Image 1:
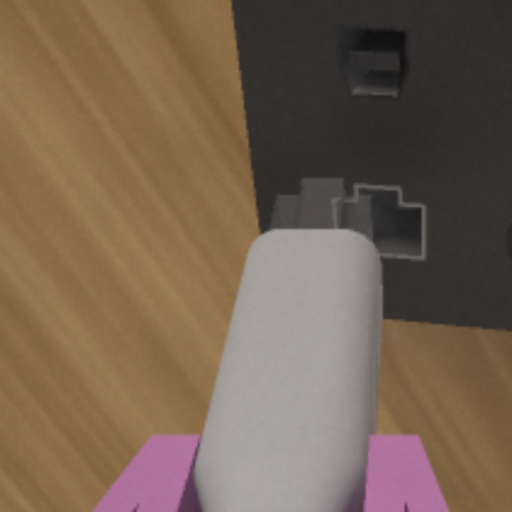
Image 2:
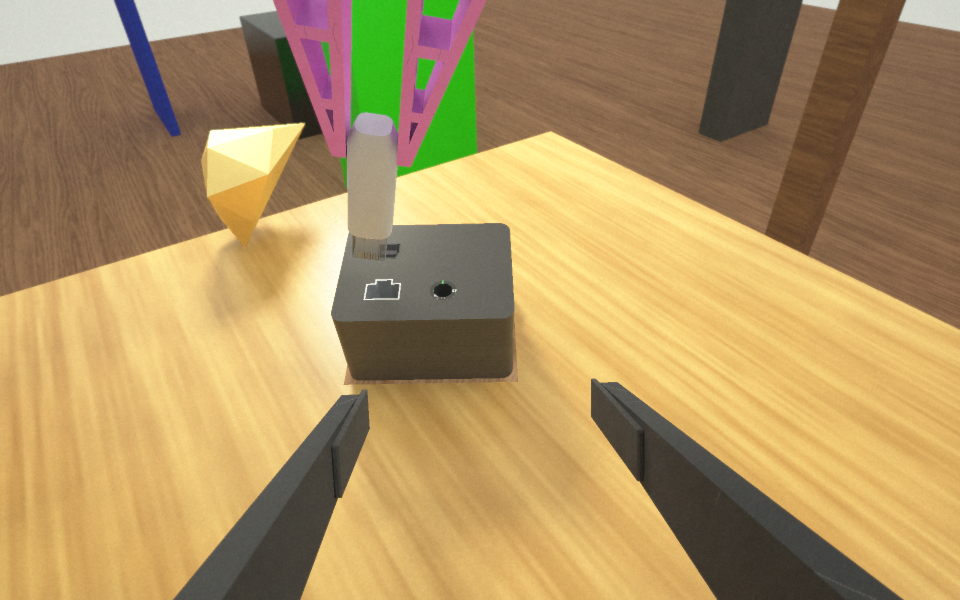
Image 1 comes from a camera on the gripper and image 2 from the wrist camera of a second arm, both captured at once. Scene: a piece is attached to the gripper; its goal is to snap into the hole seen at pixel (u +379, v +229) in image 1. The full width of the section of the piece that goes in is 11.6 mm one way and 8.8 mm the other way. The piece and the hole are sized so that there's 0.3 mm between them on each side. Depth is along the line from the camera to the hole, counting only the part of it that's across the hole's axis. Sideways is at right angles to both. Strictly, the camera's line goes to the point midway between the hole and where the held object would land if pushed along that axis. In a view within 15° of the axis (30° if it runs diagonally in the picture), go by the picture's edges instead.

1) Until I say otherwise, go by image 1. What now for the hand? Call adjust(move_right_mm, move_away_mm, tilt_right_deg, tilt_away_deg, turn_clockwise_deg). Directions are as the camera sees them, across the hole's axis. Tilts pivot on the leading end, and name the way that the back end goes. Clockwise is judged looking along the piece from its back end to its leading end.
adjust(6.7, 4.4, -12, 2, -1)

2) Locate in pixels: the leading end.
[326, 217]

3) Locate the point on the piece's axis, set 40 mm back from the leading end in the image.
[296, 424]

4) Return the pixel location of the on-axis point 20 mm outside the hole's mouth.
[342, 297]

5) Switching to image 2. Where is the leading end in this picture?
[369, 253]

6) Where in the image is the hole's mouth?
[382, 291]

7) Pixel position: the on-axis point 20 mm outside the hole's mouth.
[374, 252]

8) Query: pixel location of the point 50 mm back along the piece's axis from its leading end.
[373, 142]

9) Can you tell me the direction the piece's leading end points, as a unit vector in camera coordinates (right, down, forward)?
[-0.17, 0.60, 0.78]

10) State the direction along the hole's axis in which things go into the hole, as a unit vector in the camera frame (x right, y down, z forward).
[0.02, 0.67, 0.74]

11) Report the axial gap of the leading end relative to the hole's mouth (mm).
13.2 mm

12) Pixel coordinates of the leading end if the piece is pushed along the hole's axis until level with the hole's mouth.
[375, 278]

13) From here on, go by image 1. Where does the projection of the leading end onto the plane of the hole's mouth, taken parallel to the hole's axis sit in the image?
[352, 177]

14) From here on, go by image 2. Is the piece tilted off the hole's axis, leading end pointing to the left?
Yes

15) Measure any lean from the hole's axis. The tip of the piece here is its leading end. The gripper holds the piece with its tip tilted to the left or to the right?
The tip is tilted to the left.
